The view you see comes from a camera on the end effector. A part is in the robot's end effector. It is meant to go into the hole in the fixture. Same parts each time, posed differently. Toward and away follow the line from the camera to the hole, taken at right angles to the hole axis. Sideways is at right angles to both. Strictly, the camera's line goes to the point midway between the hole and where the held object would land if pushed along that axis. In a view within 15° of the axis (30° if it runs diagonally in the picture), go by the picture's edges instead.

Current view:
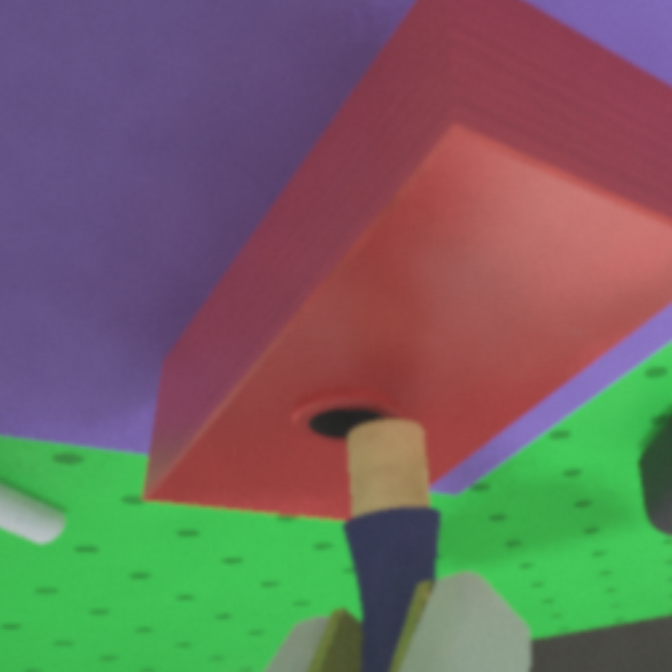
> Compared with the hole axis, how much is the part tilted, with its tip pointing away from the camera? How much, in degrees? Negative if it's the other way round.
-6

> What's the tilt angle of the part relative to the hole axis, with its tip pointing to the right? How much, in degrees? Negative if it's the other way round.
-5

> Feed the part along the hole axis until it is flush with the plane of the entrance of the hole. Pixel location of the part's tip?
(385, 411)

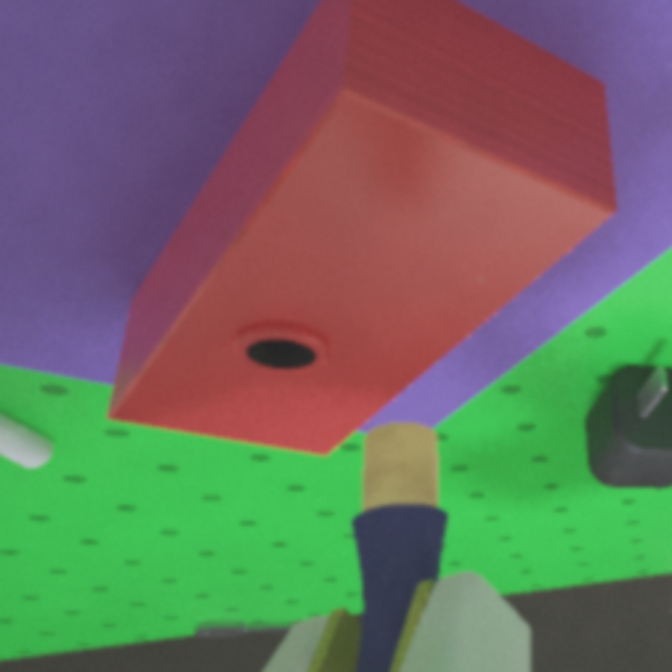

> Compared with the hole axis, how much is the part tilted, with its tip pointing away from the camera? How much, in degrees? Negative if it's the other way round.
2

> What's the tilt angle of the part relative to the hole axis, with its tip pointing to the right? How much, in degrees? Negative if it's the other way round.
-2

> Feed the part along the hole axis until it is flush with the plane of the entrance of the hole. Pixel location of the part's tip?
(406, 310)

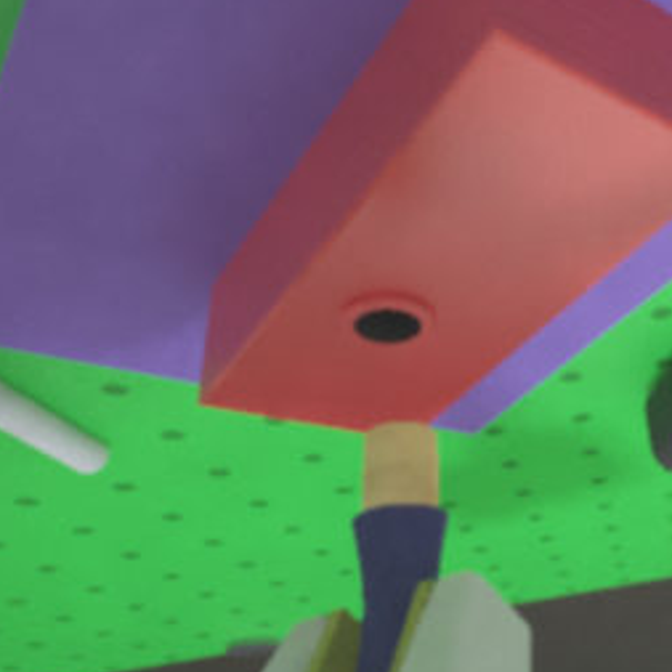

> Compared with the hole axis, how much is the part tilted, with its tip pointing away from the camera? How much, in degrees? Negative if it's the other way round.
0

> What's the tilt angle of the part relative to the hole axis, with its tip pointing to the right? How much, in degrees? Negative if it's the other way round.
0

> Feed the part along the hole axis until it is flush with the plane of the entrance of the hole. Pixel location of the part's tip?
(401, 310)

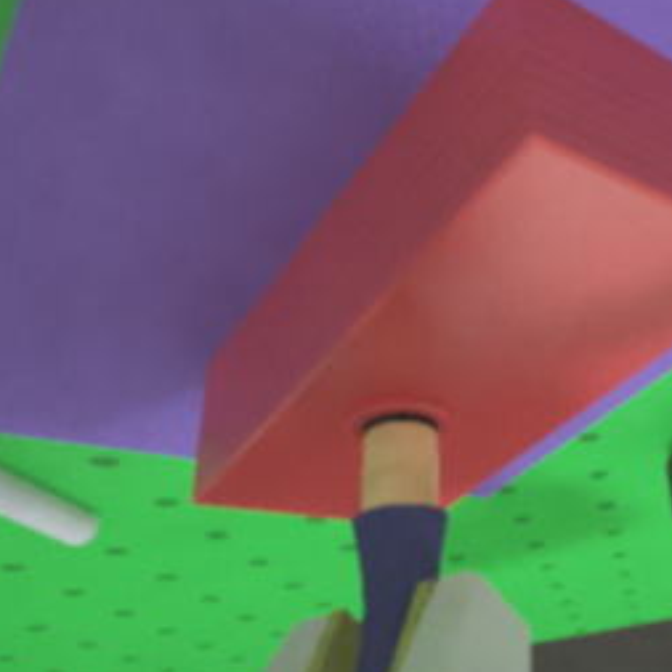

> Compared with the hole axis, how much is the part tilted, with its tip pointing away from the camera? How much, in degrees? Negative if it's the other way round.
0

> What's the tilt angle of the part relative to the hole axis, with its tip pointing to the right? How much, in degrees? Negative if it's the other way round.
0

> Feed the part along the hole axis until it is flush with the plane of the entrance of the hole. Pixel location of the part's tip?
(401, 428)

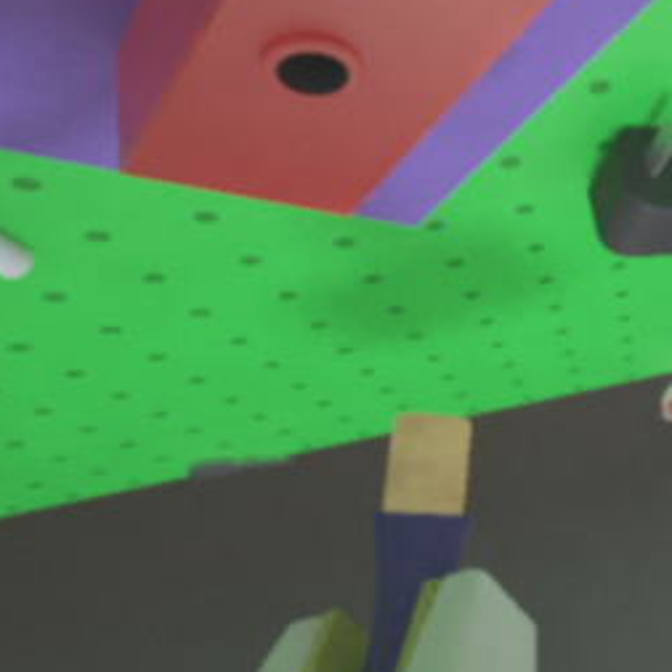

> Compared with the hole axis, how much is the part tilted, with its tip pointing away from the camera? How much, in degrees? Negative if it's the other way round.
-10

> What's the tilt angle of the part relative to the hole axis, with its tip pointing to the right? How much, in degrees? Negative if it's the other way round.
13

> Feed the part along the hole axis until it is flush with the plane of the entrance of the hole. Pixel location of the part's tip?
(381, 68)
